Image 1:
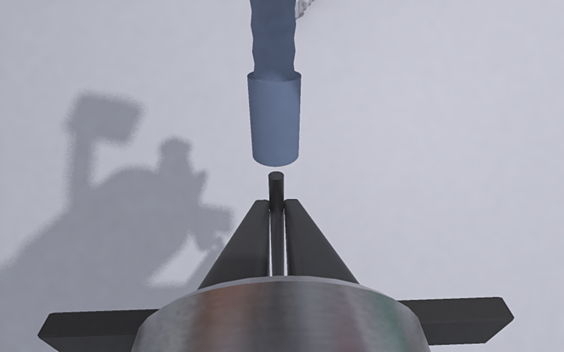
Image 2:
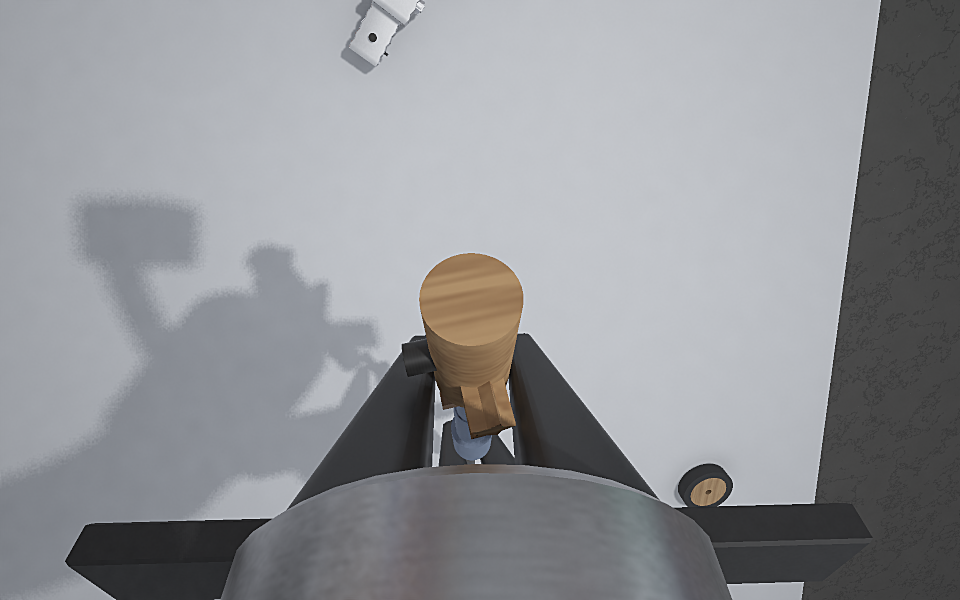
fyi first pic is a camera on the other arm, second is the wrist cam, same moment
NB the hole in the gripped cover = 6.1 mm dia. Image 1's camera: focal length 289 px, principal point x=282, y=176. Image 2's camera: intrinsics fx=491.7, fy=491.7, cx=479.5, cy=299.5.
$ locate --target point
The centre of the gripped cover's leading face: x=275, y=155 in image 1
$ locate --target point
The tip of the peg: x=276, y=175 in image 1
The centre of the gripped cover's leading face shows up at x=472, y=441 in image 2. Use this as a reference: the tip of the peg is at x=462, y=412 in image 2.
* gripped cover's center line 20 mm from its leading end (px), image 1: x=274, y=83
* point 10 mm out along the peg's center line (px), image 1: x=275, y=150
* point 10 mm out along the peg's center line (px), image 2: x=462, y=405
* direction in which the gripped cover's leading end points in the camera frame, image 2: [-0.01, 0.46, 0.89]
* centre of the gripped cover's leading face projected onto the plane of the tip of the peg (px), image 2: x=472, y=450
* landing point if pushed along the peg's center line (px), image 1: x=276, y=201
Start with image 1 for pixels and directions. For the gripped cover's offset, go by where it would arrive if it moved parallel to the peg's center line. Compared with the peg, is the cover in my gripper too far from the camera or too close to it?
It's too close to the camera.
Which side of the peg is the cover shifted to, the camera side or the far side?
The camera side, 14.7 mm.
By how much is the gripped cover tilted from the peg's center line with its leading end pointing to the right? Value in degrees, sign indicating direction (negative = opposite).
-0.1
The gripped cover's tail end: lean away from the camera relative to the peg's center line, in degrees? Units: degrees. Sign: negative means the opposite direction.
-0.1
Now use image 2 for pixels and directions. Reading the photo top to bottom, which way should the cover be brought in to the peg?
Toward the top
